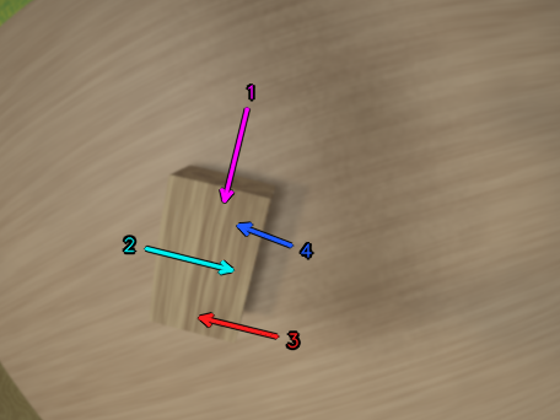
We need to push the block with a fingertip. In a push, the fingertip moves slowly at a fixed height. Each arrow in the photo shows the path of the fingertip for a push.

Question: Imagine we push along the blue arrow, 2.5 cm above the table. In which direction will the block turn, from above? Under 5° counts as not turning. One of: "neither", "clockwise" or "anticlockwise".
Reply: anticlockwise

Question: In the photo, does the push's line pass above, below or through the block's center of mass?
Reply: Above it

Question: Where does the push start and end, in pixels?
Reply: From [290, 245] to [239, 225]
